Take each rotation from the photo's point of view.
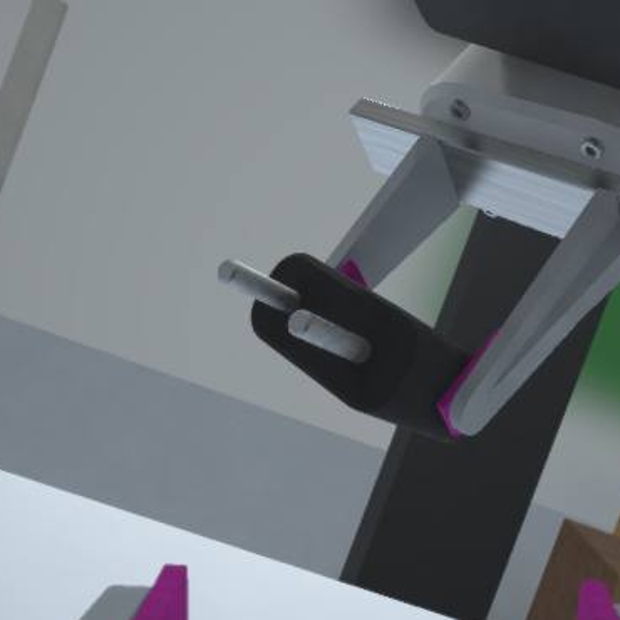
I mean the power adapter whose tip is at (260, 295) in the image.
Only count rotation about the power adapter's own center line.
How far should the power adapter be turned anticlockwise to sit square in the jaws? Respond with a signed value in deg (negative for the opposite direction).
6
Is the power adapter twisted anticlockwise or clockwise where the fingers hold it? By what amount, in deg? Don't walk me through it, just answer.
clockwise, 6 degrees
